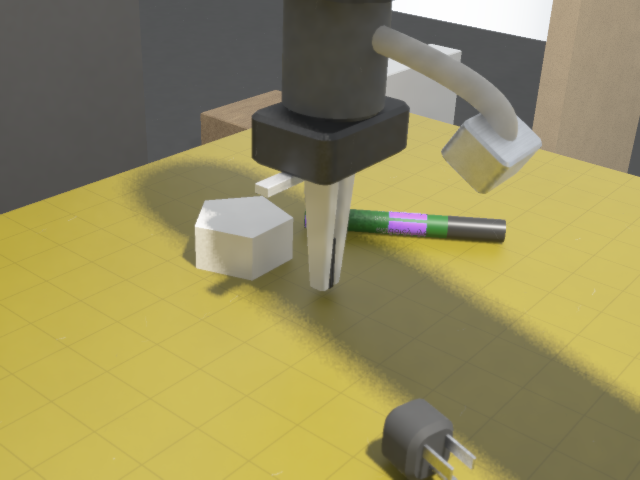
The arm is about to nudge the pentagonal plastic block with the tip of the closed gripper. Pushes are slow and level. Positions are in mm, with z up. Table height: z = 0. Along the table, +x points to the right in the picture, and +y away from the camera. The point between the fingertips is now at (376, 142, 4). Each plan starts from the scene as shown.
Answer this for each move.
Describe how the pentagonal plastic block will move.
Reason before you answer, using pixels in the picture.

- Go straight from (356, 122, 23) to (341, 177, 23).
Center of mass: (241, 235)
Path: (292, 273) to (270, 230)
Looking along the push, its line passes 16 mm right of the center of mass.
Pushing on the right turns it counterclockwise.
Answer: It slides, and turns counterclockwise by about 10° (seen from above).

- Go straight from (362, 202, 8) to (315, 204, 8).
Center of mass: (241, 235)
Path: (302, 235) to (235, 232)
Looking along the push, its line passes 19 mm right of the center of mass.
Pushing on the right turns it counterclockwise.
Answer: It slides, and turns counterclockwise by about 35° (seen from above).
